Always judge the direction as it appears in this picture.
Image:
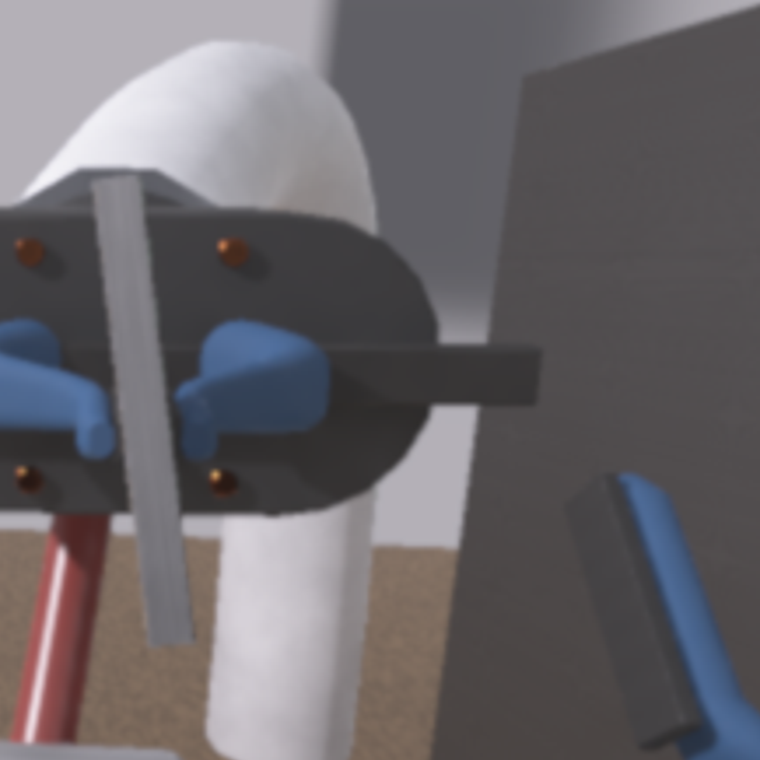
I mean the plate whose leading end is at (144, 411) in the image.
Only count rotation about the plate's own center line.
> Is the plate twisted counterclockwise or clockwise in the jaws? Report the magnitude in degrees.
Counterclockwise, 7°
